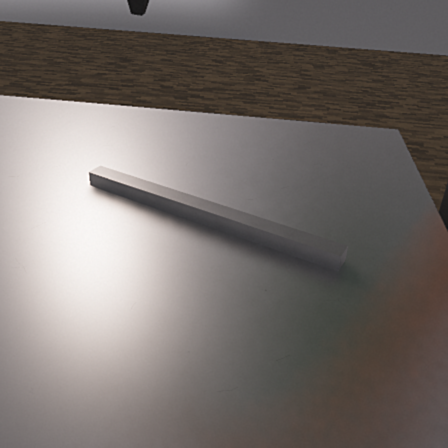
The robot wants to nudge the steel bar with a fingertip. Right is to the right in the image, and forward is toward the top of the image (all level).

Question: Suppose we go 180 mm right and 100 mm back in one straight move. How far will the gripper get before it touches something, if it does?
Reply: All the way
